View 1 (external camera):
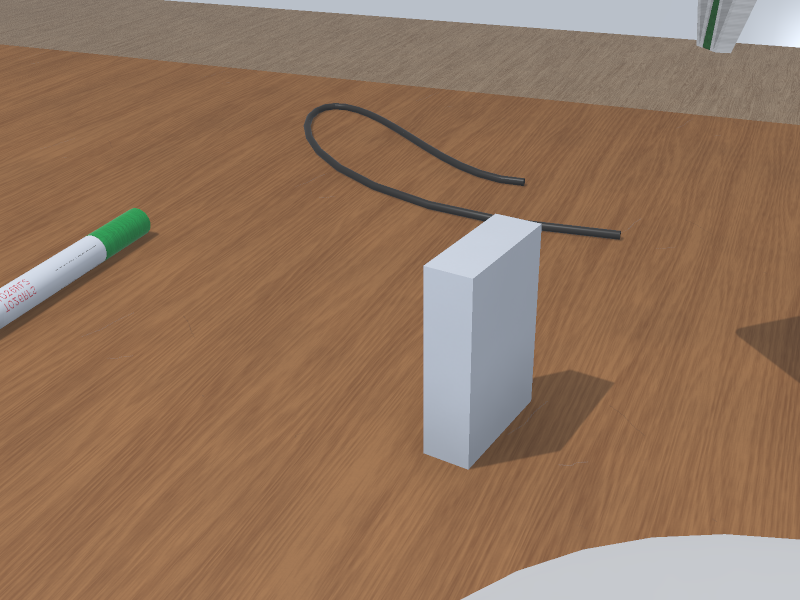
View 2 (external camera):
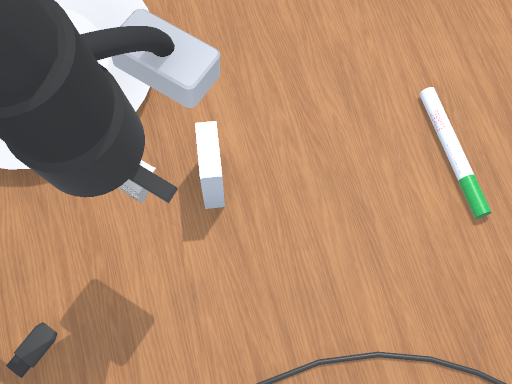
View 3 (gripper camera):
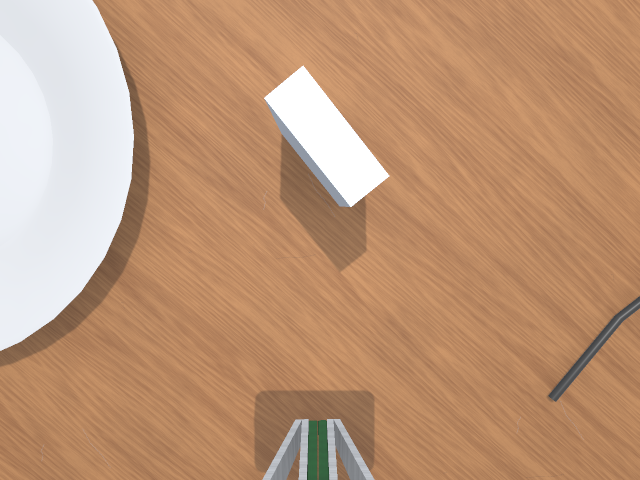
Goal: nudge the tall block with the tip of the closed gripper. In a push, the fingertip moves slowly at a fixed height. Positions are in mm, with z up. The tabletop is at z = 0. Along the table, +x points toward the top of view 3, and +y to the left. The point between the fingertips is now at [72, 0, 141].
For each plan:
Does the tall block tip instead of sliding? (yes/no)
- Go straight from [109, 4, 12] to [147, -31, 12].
no
